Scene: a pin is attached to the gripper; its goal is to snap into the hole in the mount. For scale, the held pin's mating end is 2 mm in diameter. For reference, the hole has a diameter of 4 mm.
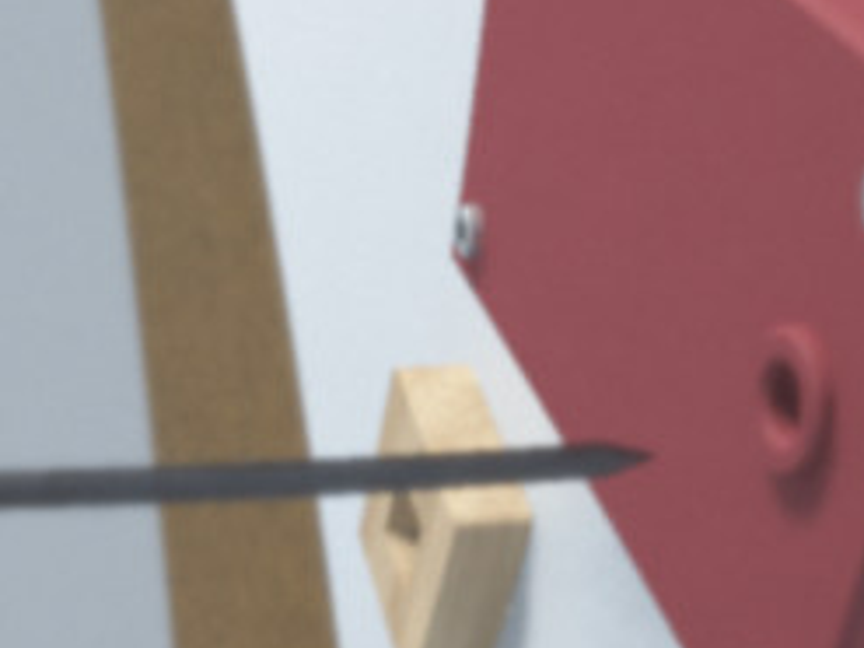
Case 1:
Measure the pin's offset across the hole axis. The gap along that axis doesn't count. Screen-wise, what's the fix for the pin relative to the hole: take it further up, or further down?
Take it further up on the screen.
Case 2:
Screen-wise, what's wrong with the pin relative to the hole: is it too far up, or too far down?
It's too far down on the screen.
